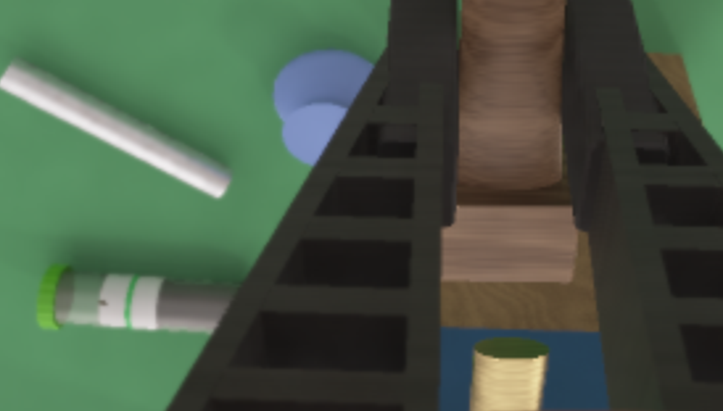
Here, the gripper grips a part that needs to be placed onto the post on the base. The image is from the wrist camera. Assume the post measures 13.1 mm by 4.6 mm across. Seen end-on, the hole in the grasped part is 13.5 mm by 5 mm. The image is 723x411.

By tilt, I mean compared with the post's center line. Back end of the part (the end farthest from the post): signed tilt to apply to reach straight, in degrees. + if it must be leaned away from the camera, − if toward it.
-2°
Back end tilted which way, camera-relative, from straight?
Away from the camera.
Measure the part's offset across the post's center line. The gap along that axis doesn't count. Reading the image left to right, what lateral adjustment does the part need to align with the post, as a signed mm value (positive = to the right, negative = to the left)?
+3.2 mm
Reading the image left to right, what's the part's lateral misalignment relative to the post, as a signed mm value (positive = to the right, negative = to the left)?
-3.2 mm
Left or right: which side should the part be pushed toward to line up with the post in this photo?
right
